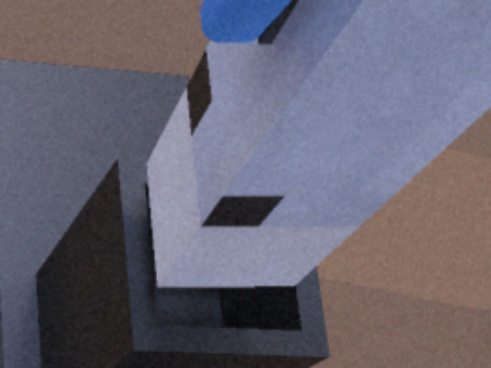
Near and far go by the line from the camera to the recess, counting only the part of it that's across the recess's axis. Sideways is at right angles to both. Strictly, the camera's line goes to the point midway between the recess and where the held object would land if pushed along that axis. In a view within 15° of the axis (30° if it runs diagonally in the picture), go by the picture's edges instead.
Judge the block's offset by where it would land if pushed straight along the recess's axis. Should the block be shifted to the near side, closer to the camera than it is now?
No

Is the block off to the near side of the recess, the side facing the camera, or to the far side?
near

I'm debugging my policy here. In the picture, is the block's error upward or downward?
Upward

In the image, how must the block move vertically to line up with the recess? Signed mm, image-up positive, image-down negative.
-3.9 mm

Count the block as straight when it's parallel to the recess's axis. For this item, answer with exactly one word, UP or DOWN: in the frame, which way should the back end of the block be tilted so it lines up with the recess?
DOWN

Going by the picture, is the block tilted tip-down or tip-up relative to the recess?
tip-down

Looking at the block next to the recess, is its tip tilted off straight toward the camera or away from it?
Its tip is tilted off away from the camera.

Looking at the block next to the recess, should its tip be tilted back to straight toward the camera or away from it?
Its tip should be tilted back toward the camera.
